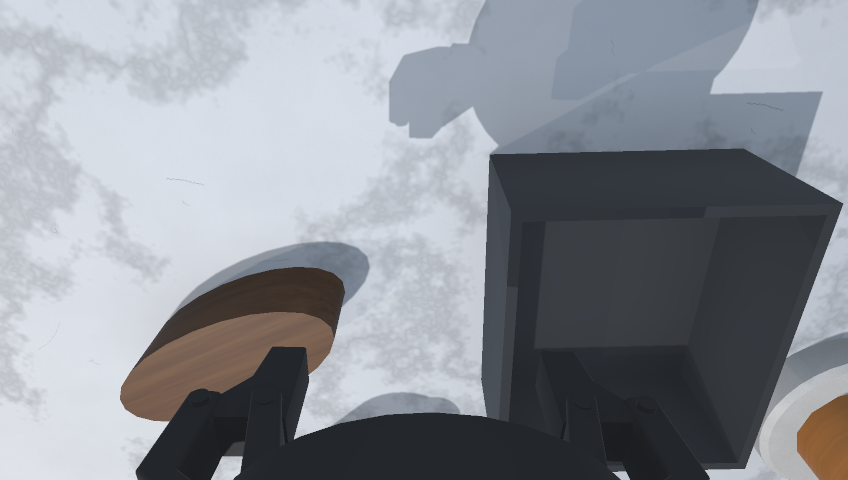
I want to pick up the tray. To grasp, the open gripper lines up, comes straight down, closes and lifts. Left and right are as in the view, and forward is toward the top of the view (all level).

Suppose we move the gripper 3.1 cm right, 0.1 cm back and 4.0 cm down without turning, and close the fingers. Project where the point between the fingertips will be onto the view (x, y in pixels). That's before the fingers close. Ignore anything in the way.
(511, 291)

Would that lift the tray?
No

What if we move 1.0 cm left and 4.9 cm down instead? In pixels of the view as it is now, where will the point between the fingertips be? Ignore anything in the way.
(395, 275)

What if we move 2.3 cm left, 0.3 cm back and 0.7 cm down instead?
(344, 360)

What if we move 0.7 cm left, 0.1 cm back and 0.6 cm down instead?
(399, 355)

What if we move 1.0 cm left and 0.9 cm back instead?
(387, 392)
